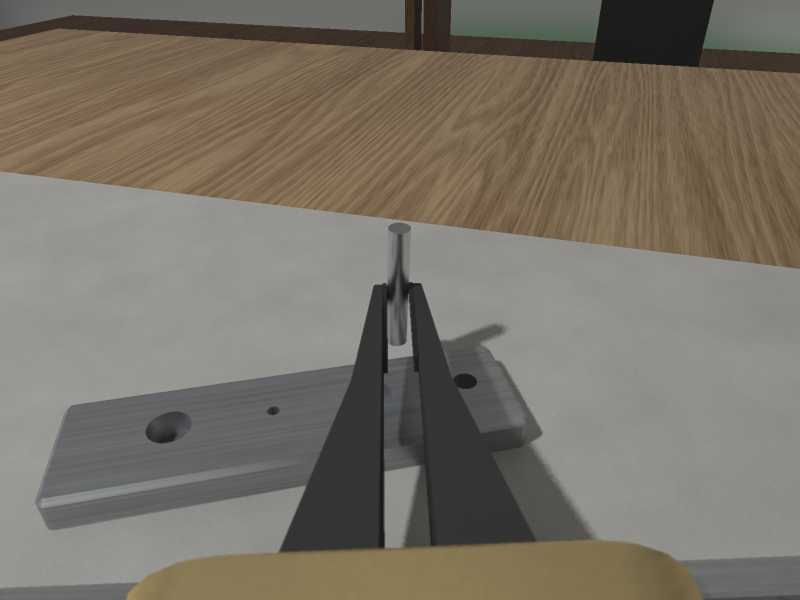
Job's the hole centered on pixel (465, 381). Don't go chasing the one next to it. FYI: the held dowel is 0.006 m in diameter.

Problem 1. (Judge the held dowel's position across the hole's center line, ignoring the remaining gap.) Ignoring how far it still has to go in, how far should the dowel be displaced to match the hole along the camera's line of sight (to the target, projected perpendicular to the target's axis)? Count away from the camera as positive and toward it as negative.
-15.2 mm
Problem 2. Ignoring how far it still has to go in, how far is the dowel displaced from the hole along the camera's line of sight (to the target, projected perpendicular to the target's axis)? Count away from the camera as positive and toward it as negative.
+15.2 mm
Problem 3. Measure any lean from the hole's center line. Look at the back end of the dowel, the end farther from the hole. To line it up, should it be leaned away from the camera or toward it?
Away
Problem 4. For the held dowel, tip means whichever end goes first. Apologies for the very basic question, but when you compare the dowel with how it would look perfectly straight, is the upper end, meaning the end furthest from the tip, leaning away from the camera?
No
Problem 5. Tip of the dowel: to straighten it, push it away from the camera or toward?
Toward
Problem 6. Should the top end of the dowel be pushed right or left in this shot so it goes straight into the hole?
Left.
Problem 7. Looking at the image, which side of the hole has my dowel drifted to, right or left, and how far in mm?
Left, 19.6 mm
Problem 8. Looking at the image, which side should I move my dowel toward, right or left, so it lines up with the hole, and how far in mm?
Right, 19.6 mm
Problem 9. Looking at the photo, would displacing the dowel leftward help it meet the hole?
No
